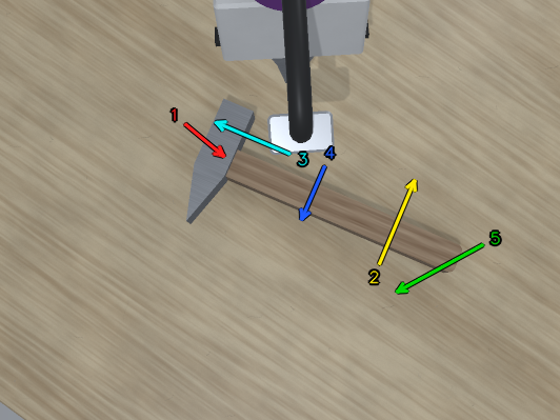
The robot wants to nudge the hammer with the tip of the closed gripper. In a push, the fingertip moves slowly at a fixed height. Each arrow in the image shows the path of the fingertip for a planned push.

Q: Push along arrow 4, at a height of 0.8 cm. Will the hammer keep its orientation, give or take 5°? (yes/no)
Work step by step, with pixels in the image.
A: The push goes from [324, 166] to [301, 218].
In the image, it goes mostly down.
The center of mass is at [233, 160].
The push's line passes right of the center of mass.
Pushing down, right of the center of mass, turns it clockwise.
Answer: no
